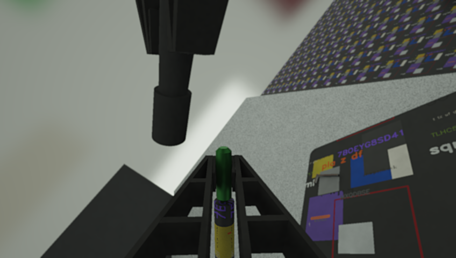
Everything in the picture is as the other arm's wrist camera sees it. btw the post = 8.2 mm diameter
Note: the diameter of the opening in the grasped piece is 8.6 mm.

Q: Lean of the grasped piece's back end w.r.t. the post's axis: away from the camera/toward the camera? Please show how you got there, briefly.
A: If it were straight, the grasped piece would be seen about 77° from end-on
It's seen about 58° from end-on
Its back end leans 77 - 58 = 19° toward the camera, so its leading end points away from the camera
Answer: toward
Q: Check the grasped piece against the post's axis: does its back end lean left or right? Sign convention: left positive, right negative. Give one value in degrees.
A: -9
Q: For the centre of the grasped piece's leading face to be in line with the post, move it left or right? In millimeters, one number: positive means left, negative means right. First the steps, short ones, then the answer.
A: Leading end at (169, 137), post at (223, 147)
Gap along the axis ≈ 9.8 mm
Pushed straight on, it lands at (170, 159)
Its miss has a component of 53.1 px left
Scale that way ≈ 2.18 px/mm
Offset = 53.1 / 2.18 = 24.4 mm
Answer: -24.4
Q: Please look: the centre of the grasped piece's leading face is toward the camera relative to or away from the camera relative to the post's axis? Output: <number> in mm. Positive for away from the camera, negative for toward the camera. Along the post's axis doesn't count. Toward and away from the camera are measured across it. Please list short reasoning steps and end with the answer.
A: Leading end at (169, 137), post at (223, 147)
Gap along the axis ≈ 9.8 mm
Pushed straight on, it lands at (170, 159)
Its miss has a component of 9.8 px toward the camera
Scale that way ≈ 0.66 px/mm
Offset = 9.8 / 0.66 = 14.8 mm
Answer: -14.8
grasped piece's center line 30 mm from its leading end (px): (175, 65)
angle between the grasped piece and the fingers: 16 degrees
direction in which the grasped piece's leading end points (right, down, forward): [-0.20, 0.86, 0.47]
